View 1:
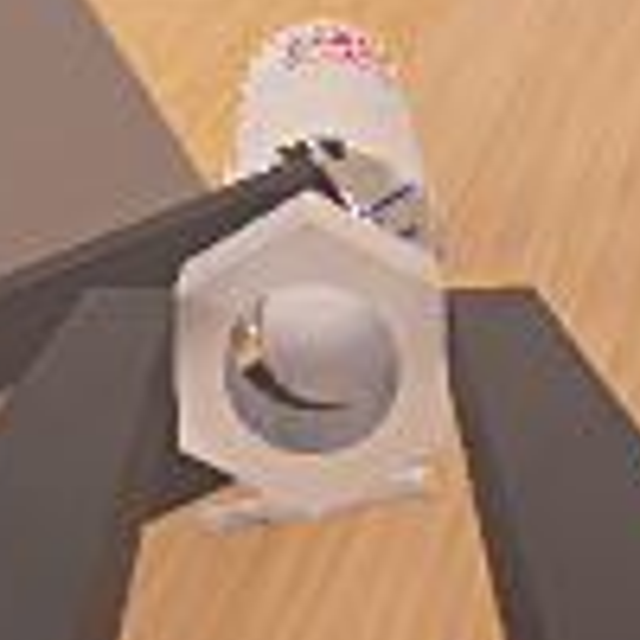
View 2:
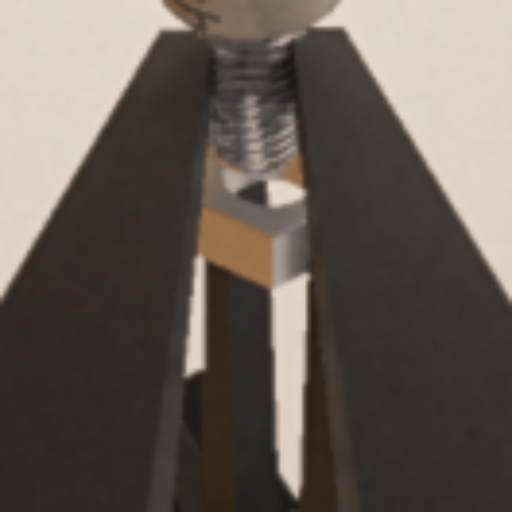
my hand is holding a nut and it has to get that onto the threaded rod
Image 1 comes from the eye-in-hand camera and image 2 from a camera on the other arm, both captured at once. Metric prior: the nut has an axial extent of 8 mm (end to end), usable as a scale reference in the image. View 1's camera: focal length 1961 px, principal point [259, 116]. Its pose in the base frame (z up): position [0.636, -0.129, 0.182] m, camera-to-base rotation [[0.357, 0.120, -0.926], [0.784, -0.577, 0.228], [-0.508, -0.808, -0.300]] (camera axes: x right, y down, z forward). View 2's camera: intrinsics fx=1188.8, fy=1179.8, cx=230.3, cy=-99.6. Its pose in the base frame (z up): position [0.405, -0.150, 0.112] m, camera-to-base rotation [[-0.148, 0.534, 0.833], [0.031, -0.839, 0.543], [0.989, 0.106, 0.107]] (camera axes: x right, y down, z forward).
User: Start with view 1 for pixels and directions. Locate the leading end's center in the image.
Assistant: [313, 330]
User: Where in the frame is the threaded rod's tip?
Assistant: [330, 333]
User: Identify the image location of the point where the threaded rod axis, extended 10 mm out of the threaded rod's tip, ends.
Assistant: [332, 379]
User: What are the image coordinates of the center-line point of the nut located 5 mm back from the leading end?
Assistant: [312, 353]
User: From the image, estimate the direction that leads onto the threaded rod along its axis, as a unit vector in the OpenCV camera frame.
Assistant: [0.03, -0.17, 0.98]
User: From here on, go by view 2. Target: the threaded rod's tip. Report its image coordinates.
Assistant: [253, 140]
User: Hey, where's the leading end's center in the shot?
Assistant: [270, 165]
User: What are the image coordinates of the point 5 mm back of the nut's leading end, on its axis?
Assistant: [270, 197]
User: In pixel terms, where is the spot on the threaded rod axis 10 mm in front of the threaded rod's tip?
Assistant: [254, 202]
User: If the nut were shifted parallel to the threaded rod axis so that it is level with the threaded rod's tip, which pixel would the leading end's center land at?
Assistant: [269, 142]
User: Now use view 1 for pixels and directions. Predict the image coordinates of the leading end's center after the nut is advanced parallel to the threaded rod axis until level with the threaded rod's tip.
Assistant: [313, 315]
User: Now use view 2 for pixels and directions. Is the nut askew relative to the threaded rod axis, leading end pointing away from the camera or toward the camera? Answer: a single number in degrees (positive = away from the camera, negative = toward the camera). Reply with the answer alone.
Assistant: +0.7
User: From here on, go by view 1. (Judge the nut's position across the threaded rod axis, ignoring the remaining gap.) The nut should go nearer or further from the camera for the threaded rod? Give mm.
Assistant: Further, 1 mm.
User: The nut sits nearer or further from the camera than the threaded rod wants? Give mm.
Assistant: Nearer, 1 mm.
